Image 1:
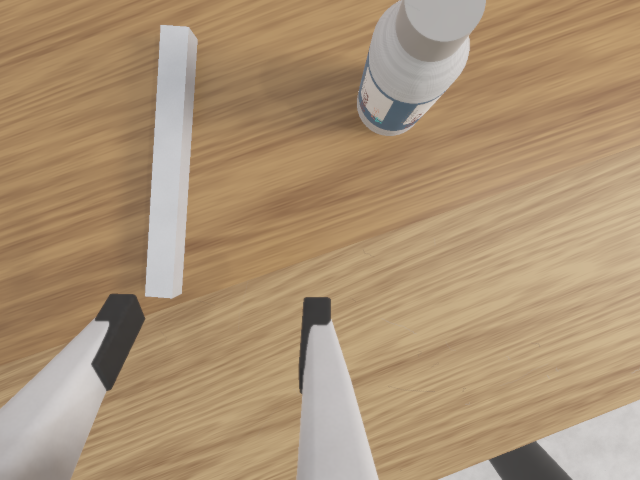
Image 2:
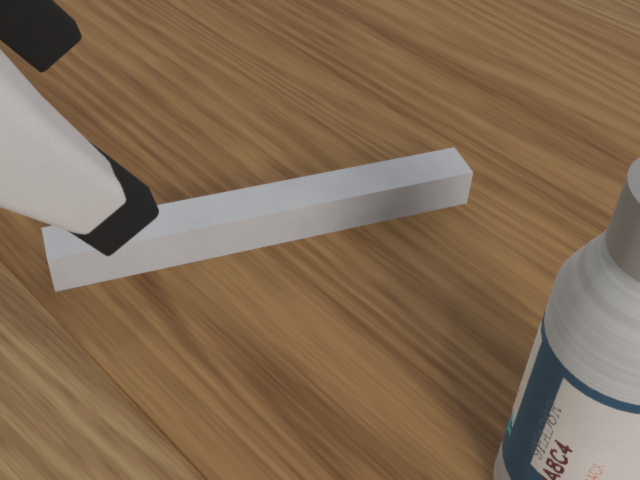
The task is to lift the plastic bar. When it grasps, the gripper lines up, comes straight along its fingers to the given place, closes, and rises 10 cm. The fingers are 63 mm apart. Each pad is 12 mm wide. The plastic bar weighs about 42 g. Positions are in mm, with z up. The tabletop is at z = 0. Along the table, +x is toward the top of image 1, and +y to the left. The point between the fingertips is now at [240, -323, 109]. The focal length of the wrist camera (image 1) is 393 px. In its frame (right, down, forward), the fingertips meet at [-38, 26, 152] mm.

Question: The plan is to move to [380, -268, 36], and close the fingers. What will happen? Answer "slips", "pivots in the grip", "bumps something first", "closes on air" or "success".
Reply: closes on air

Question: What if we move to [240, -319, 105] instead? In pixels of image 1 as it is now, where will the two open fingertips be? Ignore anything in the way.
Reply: [135, 304] and [293, 307]

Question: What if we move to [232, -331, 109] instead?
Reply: [160, 326] and [323, 329]

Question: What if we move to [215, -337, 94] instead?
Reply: [190, 359] and [338, 362]

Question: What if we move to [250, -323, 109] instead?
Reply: [140, 281] and [303, 283]
